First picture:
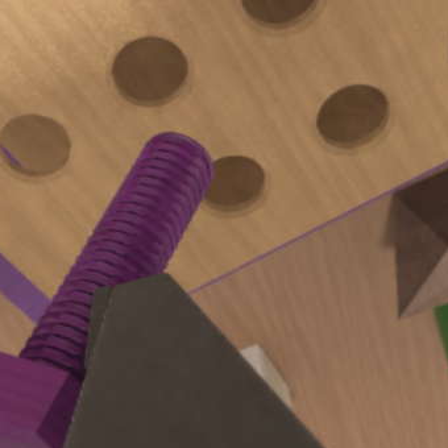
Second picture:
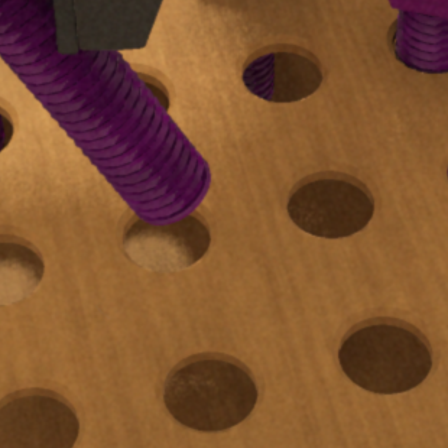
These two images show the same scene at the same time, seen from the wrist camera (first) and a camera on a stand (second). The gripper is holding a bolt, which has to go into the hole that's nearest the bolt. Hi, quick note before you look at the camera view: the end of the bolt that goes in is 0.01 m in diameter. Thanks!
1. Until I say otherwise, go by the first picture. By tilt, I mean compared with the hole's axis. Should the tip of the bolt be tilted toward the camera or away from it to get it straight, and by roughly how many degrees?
Away from the camera, 6°

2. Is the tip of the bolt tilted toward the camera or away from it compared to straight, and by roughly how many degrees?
Toward the camera, 6°

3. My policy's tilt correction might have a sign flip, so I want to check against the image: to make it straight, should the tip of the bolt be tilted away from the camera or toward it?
The tip should be tilted away from the camera.

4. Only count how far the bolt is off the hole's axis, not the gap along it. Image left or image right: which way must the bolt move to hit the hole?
Image left

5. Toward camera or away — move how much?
4.7 mm toward the camera.

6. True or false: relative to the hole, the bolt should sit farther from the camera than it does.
False

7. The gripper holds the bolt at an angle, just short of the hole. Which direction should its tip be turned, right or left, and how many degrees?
Left, 26 degrees

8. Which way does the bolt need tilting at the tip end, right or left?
Left
